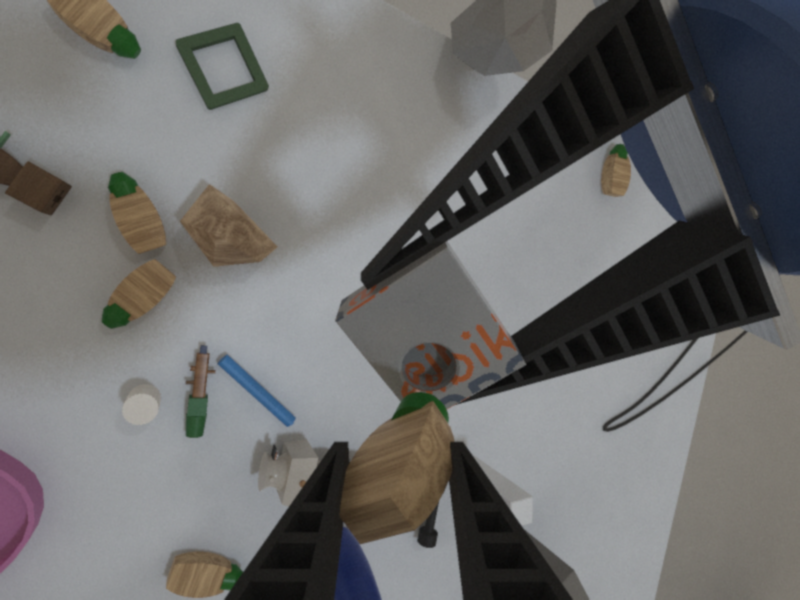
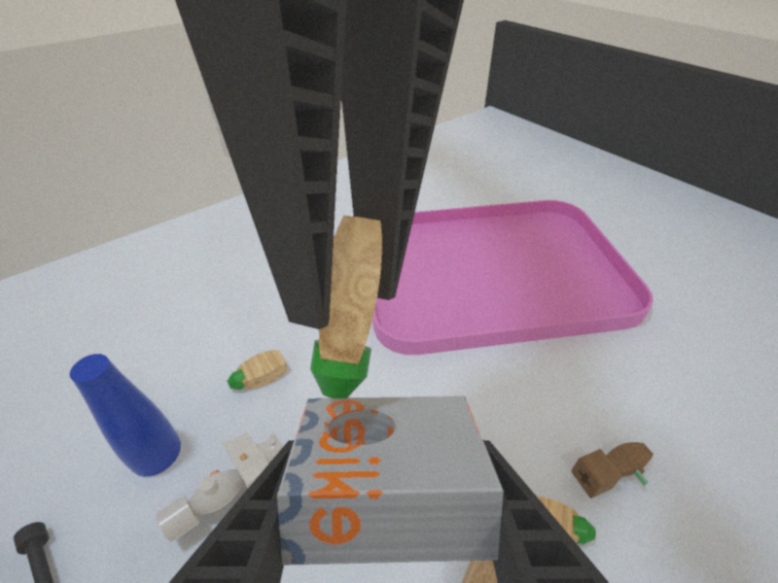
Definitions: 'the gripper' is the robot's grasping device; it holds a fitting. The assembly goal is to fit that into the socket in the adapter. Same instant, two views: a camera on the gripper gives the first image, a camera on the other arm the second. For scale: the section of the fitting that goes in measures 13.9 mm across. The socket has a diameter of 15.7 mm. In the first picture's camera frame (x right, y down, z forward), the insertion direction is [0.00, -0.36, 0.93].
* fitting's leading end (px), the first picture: (428, 402)
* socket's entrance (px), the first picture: (429, 369)
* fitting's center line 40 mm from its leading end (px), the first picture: (378, 514)
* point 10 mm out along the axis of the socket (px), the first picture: (431, 388)
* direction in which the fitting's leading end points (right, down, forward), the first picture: [0.31, -0.36, 0.88]
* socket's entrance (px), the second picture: (361, 423)
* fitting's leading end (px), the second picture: (335, 395)
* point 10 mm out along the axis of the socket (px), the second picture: (360, 384)
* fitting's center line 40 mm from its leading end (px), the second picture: (361, 230)
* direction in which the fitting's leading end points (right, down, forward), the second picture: [-0.15, 0.99, -0.02]
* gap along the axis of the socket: 5 mm
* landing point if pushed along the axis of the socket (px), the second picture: (335, 413)
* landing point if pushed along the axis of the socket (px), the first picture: (427, 393)
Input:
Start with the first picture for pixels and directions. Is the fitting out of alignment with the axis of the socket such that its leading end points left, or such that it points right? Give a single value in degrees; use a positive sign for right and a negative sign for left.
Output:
+18
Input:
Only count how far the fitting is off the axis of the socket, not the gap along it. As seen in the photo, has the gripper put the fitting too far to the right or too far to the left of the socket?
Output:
It has put it too far to the left.
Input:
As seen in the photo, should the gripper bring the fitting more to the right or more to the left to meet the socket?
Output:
It should bring it more to the right.
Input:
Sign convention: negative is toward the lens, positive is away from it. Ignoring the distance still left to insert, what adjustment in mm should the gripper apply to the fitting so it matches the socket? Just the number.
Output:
-8
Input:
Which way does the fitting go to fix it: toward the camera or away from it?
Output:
Toward the camera, 8 mm.
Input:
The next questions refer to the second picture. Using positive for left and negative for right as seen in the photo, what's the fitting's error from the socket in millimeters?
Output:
+6 mm
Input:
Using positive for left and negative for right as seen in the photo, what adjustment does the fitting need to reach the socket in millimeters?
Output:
-6 mm
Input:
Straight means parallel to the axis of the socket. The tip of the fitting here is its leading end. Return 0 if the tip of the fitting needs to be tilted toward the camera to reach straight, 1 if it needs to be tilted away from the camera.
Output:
1
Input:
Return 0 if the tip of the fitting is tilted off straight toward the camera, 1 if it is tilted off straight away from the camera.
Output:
0
